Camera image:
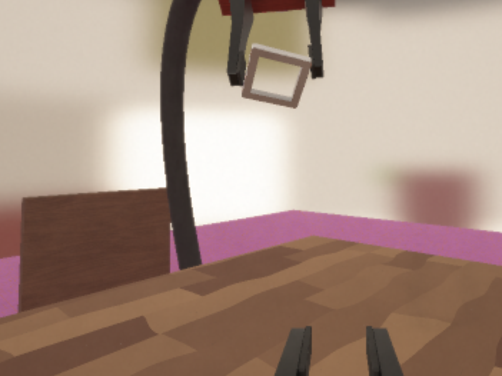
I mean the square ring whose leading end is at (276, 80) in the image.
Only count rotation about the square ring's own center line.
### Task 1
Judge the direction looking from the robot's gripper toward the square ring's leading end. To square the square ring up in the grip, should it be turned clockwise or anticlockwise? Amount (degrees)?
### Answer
Clockwise, 22°

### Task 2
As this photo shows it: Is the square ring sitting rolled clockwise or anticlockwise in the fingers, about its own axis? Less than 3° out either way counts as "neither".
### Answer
Clockwise

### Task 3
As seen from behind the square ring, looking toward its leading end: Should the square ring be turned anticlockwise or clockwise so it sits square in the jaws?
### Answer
Clockwise
